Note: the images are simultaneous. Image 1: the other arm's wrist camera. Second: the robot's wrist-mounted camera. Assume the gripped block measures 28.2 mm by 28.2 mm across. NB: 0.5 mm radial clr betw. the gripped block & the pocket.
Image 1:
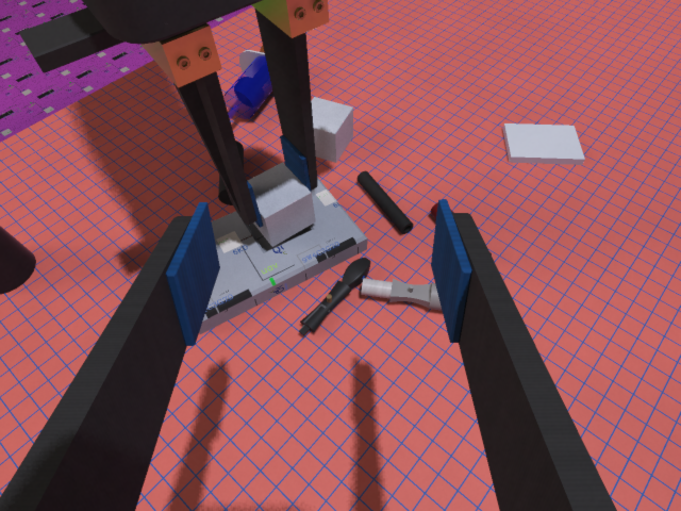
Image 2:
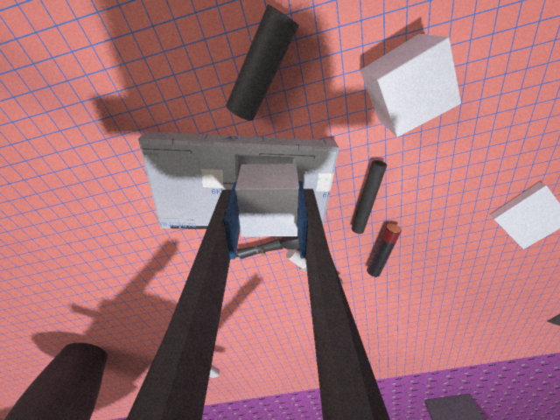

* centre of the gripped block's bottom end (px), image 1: [281, 218]
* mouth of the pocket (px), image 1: [276, 222]
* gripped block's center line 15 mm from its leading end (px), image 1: [276, 201]
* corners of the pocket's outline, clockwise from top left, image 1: [241, 215], [287, 195], [311, 228], [264, 250]
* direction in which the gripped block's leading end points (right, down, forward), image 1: [0.05, 0.58, 0.81]
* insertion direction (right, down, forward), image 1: [0.02, 0.59, 0.80]
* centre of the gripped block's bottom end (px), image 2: [269, 187]
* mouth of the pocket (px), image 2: [264, 182]
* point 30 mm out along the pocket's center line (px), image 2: [264, 215]
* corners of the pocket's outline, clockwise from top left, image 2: [237, 156], [293, 159], [288, 204], [238, 203]
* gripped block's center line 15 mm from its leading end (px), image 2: [268, 202]
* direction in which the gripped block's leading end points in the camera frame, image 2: [0.00, -0.58, 0.82]
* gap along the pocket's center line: 3 mm
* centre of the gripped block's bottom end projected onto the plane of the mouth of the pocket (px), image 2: [269, 184]
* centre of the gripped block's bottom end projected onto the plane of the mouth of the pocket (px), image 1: [281, 221]
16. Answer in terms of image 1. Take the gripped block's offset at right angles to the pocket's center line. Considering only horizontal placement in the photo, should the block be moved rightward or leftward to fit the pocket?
It should be moved leftward.
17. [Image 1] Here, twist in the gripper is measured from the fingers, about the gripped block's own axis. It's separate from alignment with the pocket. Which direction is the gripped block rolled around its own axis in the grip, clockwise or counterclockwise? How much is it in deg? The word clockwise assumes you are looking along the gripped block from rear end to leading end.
0.0°
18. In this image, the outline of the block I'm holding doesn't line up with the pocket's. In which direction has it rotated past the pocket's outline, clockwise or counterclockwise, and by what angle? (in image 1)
Counterclockwise, 4.2°.
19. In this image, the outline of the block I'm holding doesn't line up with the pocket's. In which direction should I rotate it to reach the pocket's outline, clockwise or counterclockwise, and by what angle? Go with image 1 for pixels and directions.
Clockwise, 4.2°.
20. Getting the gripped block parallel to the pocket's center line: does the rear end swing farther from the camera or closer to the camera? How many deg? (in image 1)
0.7° farther
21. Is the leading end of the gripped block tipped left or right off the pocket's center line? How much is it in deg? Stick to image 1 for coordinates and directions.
2.0° right
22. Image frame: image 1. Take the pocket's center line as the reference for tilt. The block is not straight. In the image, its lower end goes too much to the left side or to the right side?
right
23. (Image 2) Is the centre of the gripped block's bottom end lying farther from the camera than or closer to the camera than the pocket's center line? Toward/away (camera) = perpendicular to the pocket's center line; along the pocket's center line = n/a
farther
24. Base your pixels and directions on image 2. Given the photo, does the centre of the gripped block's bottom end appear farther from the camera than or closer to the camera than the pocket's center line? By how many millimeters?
2 mm farther
